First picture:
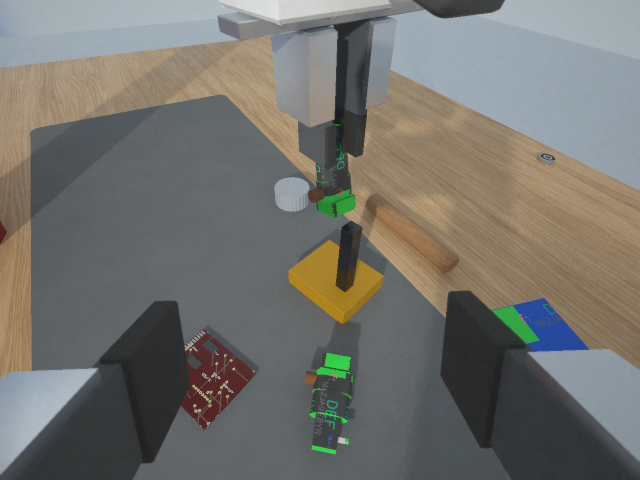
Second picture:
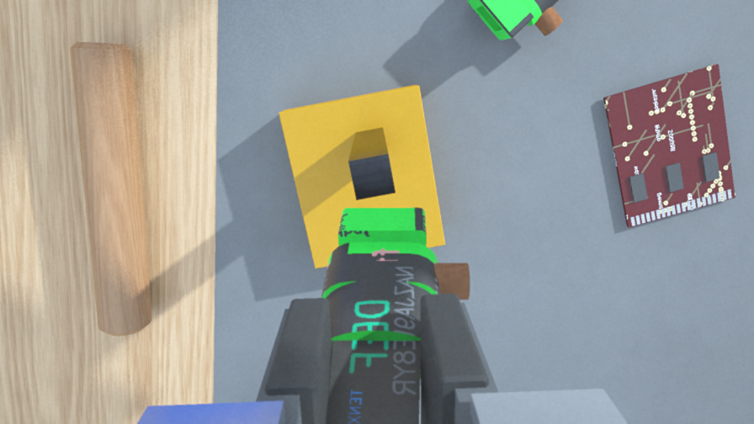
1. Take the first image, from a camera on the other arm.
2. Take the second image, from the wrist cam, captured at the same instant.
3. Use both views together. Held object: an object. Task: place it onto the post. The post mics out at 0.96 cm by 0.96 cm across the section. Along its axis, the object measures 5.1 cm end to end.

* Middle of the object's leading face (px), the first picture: (336, 209)
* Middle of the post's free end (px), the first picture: (352, 227)
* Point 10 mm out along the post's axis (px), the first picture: (353, 215)
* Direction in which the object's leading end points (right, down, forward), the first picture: [0.11, 0.87, 0.48]
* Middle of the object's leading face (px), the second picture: (384, 240)
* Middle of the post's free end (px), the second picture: (372, 177)
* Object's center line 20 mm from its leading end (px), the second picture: (381, 300)
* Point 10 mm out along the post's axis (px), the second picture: (372, 186)
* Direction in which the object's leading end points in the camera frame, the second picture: [0.03, -0.53, 0.84]
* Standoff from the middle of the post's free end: 6.7 mm
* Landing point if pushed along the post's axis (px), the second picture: (383, 232)
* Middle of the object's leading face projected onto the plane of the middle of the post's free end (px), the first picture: (335, 217)
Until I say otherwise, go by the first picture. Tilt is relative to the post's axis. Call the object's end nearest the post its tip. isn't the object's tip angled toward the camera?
yes
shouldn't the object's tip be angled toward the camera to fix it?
no
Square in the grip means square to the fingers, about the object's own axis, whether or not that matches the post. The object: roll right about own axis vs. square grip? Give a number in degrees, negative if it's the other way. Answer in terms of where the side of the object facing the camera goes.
1
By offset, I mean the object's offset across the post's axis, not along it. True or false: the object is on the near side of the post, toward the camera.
False
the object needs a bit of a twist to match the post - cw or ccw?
ccw
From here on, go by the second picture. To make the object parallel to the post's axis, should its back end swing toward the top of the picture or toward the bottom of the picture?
Up
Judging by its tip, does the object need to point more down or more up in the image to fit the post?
down
